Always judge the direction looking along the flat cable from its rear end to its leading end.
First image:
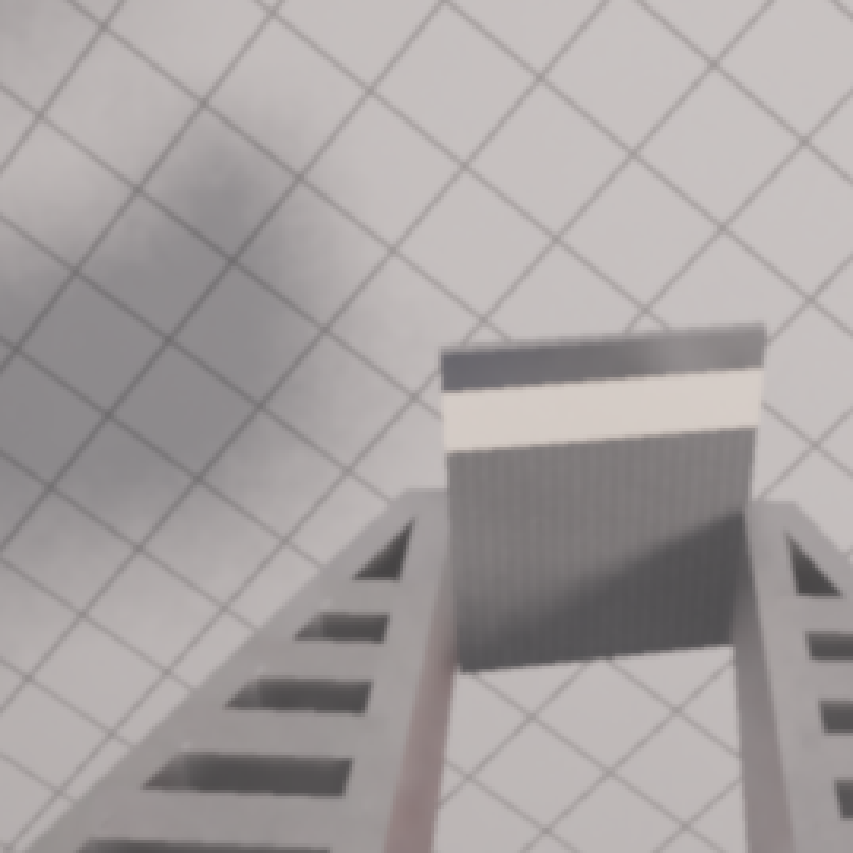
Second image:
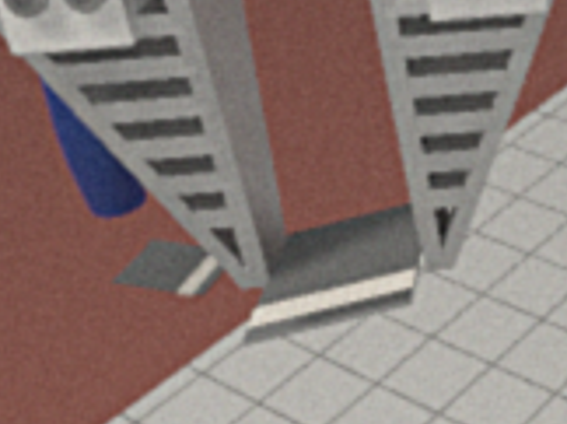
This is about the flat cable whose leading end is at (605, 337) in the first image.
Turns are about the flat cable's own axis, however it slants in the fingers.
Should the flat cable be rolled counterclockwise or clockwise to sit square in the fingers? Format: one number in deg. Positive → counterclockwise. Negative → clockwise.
+9
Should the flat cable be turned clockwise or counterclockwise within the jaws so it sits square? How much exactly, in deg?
9 degrees counterclockwise
